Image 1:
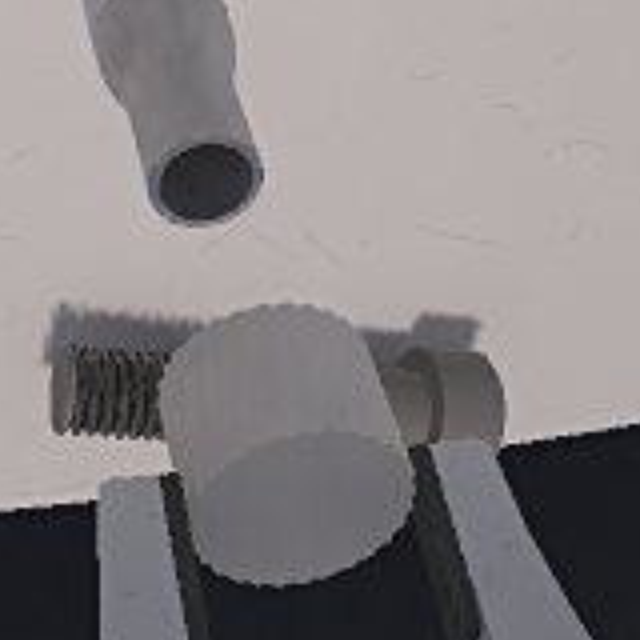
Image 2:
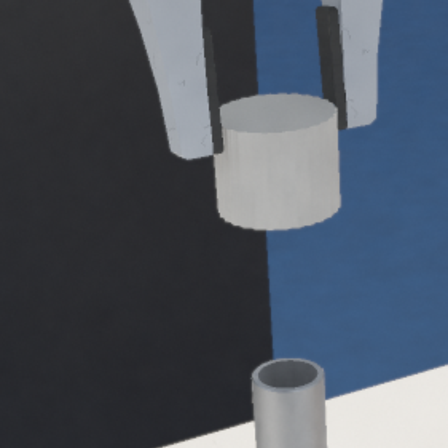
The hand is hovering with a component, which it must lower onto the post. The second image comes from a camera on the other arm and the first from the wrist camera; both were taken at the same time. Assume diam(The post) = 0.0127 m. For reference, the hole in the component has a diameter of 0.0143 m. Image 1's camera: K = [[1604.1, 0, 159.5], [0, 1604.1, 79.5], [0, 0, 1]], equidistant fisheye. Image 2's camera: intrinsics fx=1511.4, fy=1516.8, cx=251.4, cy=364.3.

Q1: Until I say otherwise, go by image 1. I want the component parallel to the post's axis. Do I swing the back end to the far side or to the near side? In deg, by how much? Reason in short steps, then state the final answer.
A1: If it were straight, the component would be seen about 46° from end-on
It's seen about 46° from end-on
Its back end leans 46 - 46 = 0°
Answer: 0°
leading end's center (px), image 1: (264,383)
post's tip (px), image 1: (206,183)
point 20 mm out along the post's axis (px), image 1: (243,305)
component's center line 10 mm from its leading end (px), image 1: (288,461)
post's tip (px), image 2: (287,374)
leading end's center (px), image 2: (279,206)
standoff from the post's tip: 30.8 mm
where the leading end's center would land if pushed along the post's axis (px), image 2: (287,373)
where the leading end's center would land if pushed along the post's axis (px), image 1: (205,184)
